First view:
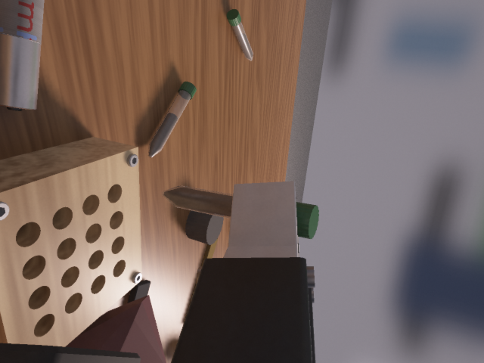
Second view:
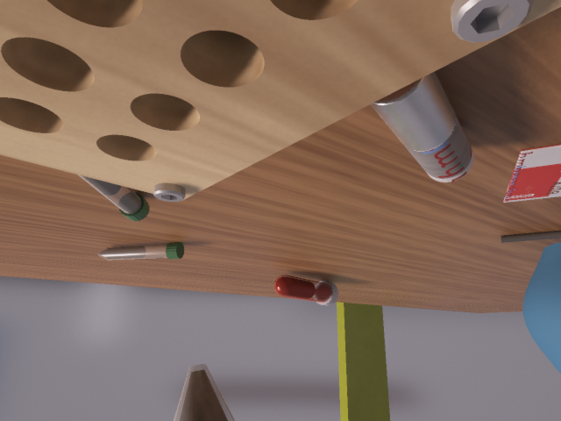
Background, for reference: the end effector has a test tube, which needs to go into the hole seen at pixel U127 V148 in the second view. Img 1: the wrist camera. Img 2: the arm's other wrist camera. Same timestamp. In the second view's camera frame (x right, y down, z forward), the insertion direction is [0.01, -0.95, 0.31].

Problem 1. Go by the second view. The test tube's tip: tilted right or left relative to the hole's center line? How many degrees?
9° left

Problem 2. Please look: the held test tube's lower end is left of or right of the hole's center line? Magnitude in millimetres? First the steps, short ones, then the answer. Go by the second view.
Tip at [197, 365], hole at [127, 148]
Gap along the axis ≈ 33.8 mm
Pushed straight in, it lands at [213, 154]
Its miss has a component of 86.1 px right
Scale that way ≈ 6.12 px/mm
Offset = 86.1 / 6.12 = 14.1 mm
Answer: 14.1 mm right
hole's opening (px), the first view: [115, 193]
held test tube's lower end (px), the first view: [163, 193]
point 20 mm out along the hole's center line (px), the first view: [149, 203]
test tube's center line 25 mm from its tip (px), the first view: [214, 203]
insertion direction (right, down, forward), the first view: [-0.92, -0.22, 0.33]
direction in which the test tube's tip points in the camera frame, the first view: [-0.87, -0.13, 0.47]
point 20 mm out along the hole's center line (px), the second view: [108, 267]
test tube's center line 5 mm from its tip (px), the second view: [200, 402]
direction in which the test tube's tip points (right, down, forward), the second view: [-0.16, -0.94, 0.30]
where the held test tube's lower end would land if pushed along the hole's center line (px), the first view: [100, 175]

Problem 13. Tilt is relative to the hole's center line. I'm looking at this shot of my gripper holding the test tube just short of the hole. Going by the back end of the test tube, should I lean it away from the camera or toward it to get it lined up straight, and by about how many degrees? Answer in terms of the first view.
Away from the camera, 9°

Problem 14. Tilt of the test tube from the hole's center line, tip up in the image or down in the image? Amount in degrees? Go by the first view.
3° down
